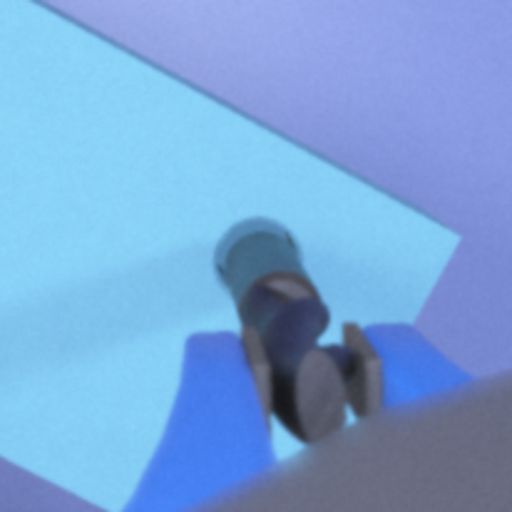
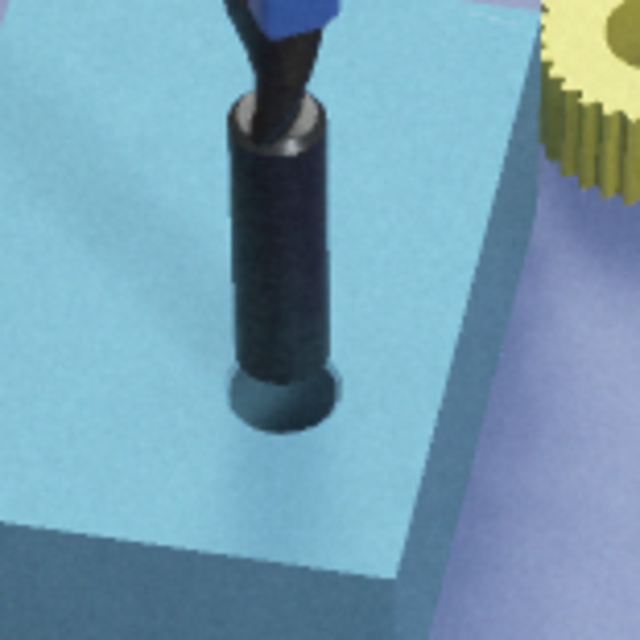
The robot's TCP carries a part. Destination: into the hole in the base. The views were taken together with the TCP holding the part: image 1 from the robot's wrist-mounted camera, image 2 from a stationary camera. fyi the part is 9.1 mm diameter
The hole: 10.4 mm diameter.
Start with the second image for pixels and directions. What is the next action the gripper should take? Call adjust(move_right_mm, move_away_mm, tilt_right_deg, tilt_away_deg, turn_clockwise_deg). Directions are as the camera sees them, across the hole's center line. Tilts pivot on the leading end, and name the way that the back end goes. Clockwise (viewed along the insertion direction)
adjust(-0.1, -0.1, 0, 0, 0)
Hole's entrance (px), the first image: (258, 261)
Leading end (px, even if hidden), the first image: (260, 266)
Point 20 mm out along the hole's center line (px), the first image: (270, 288)
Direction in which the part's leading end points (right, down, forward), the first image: [-0.07, -0.14, 0.99]
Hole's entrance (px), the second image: (282, 389)
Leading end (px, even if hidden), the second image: (282, 355)
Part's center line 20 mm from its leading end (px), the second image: (279, 209)
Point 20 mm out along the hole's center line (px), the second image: (279, 244)
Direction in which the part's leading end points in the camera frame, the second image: [0.03, 0.62, 0.79]
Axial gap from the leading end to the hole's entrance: 4.6 mm
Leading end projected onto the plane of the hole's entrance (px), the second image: (283, 388)
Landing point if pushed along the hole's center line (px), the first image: (257, 260)
